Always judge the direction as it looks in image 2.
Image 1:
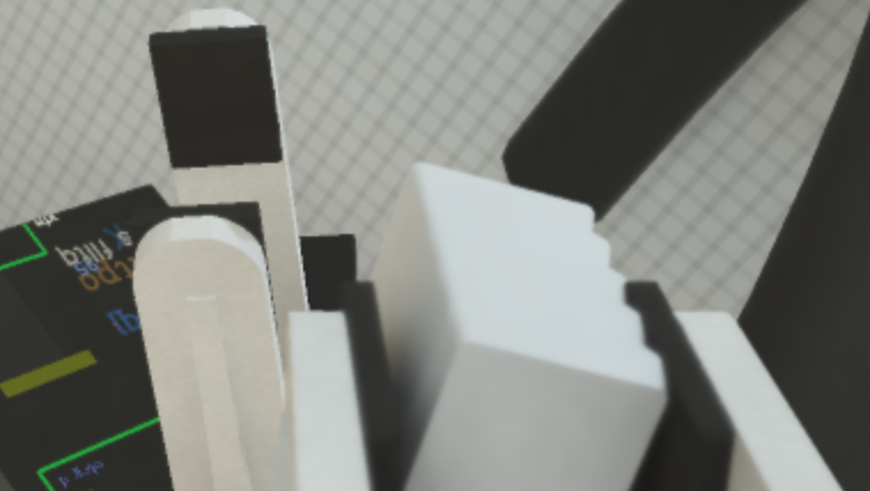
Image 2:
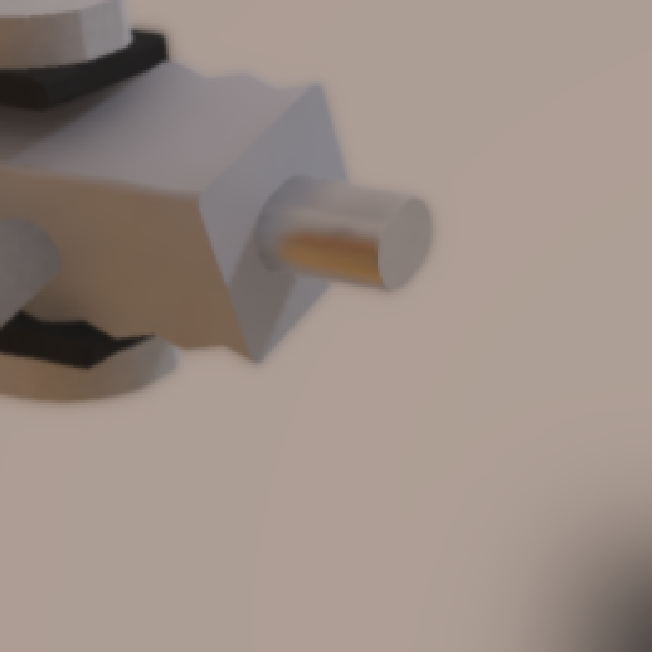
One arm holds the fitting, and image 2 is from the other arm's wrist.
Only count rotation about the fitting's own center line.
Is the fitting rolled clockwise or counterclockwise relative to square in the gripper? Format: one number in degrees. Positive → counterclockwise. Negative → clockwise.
16
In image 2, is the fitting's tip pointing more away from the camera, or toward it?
Toward
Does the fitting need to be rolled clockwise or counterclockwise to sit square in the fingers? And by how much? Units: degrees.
16° clockwise
